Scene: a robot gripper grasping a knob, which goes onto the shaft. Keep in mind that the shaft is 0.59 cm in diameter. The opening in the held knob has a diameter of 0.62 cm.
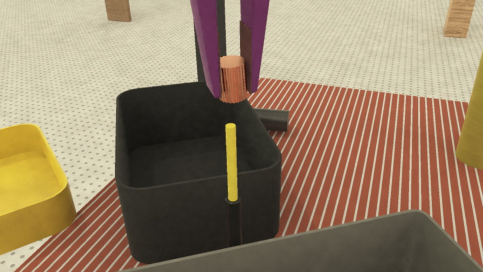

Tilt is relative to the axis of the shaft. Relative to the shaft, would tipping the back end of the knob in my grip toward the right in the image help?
Yes
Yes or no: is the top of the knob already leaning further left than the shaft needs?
yes
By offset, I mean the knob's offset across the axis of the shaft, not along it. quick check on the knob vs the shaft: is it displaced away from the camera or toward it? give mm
away from the camera, 1.9 mm
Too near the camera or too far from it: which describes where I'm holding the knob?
Too far from it.
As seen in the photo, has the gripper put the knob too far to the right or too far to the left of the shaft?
It has put it too far to the right.
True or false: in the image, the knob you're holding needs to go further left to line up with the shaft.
True
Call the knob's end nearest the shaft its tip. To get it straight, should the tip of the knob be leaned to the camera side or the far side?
Lean it 5.3° to the camera side.
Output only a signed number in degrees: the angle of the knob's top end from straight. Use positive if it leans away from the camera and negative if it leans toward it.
-5.3
